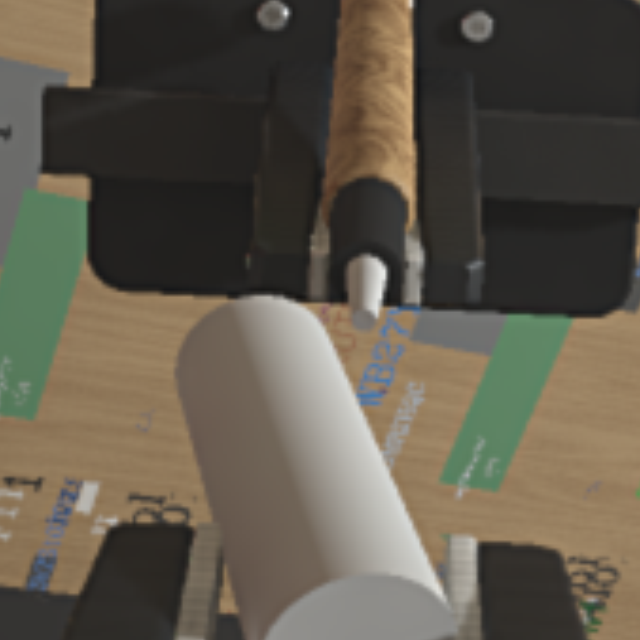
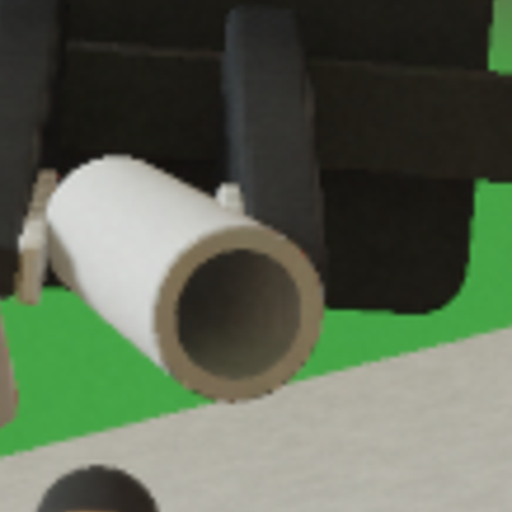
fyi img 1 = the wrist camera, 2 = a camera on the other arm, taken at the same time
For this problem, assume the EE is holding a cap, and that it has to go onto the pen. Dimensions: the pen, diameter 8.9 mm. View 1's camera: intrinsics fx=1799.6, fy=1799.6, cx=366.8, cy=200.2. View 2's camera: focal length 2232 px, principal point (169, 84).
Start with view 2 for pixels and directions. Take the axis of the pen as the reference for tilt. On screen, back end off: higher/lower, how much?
Higher, 1.7°
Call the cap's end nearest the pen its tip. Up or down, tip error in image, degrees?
Down 1.7°
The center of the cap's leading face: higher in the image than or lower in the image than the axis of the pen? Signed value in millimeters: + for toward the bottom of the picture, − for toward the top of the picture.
-7
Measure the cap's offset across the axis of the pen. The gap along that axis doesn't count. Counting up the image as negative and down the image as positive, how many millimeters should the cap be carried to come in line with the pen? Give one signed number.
+7 mm
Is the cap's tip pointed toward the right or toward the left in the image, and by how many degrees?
Toward the right, 14.1°
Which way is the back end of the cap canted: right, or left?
It's canted left.
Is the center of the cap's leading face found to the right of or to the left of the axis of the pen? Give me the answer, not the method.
right
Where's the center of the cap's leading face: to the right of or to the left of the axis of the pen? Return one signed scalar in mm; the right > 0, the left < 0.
10
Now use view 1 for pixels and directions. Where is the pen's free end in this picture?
(364, 320)
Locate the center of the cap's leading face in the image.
(253, 365)
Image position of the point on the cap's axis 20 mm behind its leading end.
(297, 488)
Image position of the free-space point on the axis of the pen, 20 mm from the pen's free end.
(360, 422)
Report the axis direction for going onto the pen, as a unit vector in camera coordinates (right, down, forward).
[0.02, -0.41, 0.91]
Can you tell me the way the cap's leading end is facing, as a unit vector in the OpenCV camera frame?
[-0.23, -0.40, 0.89]
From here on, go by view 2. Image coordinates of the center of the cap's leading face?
(238, 314)
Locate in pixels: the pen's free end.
(100, 486)
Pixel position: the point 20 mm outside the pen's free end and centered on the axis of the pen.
(105, 420)
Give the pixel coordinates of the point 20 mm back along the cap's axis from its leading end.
(172, 269)
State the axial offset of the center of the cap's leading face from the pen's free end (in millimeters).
25
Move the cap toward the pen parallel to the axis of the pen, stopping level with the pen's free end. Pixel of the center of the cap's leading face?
(254, 377)
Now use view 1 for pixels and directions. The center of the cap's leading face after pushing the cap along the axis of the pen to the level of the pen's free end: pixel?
(271, 244)
